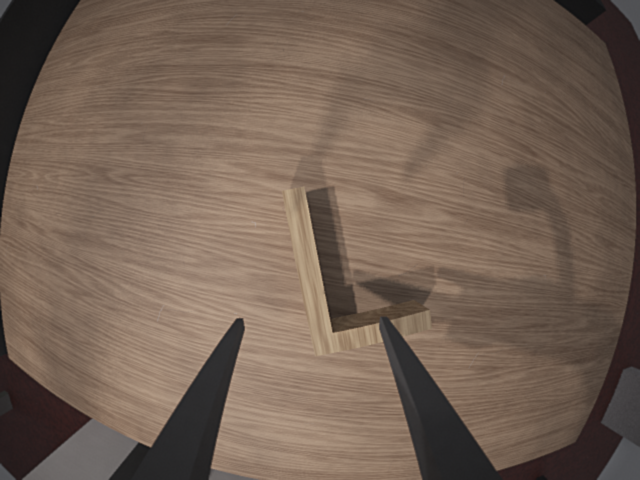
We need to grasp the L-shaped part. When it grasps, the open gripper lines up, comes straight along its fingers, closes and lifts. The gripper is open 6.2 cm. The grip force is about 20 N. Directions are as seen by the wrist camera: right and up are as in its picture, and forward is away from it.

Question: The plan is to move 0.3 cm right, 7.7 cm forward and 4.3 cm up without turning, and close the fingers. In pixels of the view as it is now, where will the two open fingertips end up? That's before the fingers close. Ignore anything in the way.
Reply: [276, 232] and [362, 231]

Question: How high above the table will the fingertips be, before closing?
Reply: 1.5 cm

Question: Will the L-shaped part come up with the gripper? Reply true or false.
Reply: true

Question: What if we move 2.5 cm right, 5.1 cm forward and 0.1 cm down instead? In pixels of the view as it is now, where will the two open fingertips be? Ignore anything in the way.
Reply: [305, 301] and [400, 298]

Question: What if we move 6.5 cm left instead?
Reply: [131, 311] and [239, 320]
